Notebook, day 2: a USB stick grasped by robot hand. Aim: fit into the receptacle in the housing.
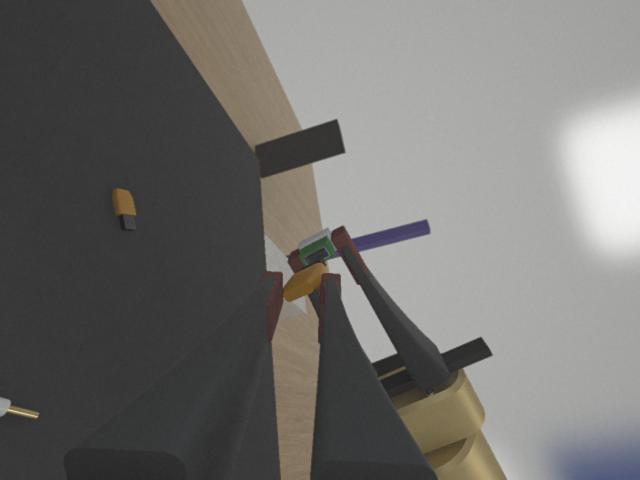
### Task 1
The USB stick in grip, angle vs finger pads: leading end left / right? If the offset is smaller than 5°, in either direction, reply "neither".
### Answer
right

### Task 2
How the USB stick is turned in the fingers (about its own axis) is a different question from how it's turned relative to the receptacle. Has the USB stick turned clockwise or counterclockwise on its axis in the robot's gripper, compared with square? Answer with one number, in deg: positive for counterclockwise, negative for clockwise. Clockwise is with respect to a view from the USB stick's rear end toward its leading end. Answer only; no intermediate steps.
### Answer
30

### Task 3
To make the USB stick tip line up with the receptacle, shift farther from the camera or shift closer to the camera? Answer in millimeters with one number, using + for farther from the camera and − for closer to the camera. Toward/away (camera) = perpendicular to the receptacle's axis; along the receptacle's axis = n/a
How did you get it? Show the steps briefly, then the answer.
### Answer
Leading end at (314, 266), receptacle at (316, 256)
Gap along the axis ≈ 6.9 mm
Pushed straight in, it lands at (315, 261)
Its miss has a component of 4.7 px farther from the camera
Scale that way ≈ 1.79 px/mm
Offset = 4.7 / 1.79 = 2.6 mm
=> -2.6

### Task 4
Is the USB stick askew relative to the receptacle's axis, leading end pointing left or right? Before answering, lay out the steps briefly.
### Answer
Leading end at (314, 266)
30 mm back along its center line: (299, 289)
If it were straight, that would be at (310, 291)
The difference has a component of 11.5 px left
At about 2.32 px/mm, that's 11.5 / 2.32 = 5.0 mm
Its rear end leans asin(5.0 / 30) = 10° that way, so its leading end points right
=> right
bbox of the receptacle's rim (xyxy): [303, 247, 329, 266]
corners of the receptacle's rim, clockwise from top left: (303, 258), (324, 247), (329, 255), (308, 266)
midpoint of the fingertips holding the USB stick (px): (302, 288)
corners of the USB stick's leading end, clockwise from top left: (302, 267), (322, 257), (326, 265), (306, 274)
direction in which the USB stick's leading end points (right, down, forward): [0.20, -0.27, 0.94]
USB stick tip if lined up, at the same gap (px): (315, 261)
